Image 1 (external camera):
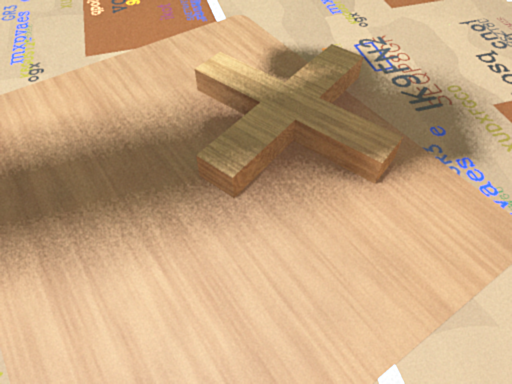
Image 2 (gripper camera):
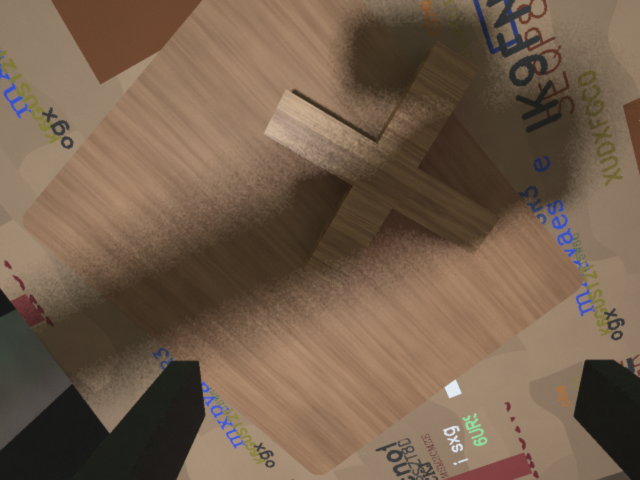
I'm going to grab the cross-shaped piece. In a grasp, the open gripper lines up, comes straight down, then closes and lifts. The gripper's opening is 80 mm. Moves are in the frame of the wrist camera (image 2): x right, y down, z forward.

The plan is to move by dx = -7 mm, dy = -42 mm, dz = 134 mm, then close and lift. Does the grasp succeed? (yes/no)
no
